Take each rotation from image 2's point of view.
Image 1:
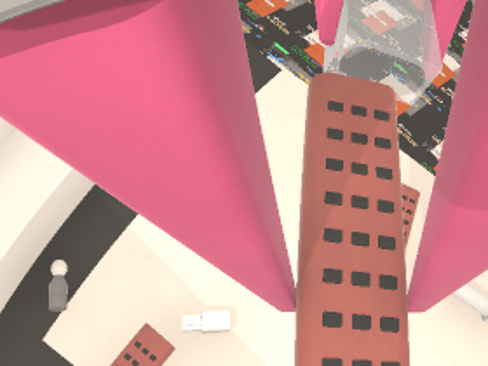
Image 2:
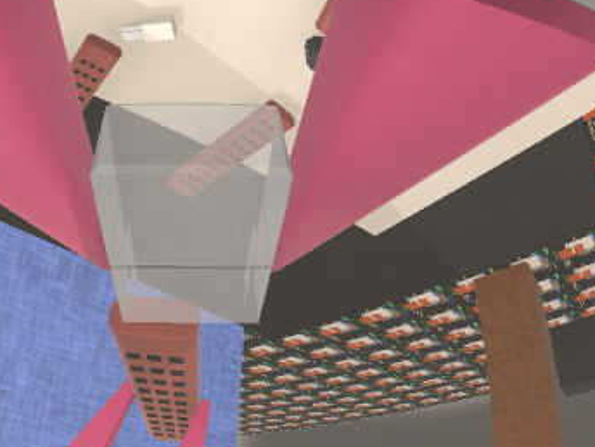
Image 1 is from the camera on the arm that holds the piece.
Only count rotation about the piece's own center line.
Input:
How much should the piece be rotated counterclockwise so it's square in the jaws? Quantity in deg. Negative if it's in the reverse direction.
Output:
-17
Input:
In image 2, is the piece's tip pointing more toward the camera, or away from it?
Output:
Toward
